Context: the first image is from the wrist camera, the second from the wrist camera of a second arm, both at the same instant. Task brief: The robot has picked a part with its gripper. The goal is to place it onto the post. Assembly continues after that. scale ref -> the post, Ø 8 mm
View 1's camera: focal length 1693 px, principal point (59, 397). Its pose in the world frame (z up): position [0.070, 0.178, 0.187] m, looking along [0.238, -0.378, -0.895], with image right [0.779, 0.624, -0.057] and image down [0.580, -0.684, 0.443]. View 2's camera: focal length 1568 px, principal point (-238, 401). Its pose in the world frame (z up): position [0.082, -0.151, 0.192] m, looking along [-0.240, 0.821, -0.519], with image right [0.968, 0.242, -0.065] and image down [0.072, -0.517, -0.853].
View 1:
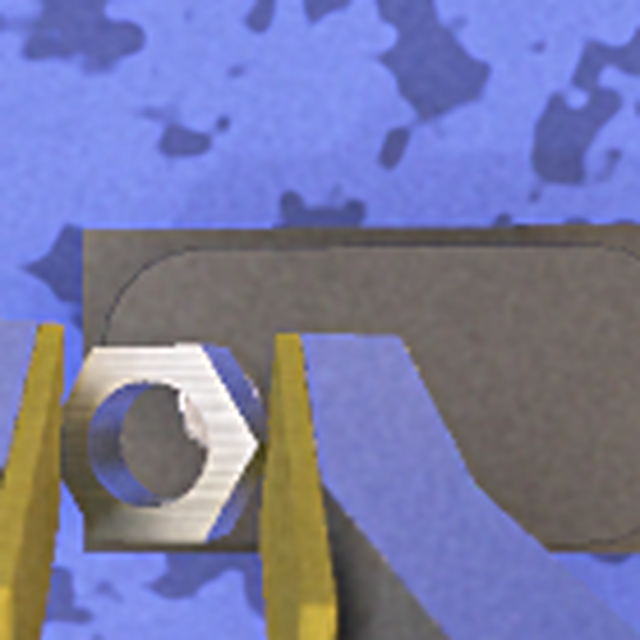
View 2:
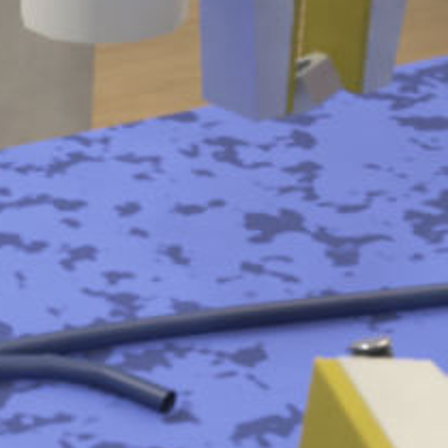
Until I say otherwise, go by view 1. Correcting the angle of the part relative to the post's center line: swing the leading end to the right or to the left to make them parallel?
Left

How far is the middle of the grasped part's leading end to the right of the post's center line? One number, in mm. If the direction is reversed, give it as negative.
-4.5

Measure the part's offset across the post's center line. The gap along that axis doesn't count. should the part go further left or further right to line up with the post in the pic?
further right
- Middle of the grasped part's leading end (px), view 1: (177, 439)
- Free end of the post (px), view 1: (221, 410)
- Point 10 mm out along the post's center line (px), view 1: (225, 415)
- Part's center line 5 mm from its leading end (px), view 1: (155, 442)
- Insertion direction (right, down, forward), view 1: [0.06, -0.04, 1.00]
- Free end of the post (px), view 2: (370, 341)
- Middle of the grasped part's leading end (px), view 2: (305, 104)
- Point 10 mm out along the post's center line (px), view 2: (360, 290)
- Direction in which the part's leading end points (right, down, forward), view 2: [0.50, 0.83, 0.24]
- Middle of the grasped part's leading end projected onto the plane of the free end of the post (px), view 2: (350, 347)
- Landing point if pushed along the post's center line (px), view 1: (175, 406)

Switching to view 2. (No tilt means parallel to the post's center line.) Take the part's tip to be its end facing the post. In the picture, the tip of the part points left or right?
right

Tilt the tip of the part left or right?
Left
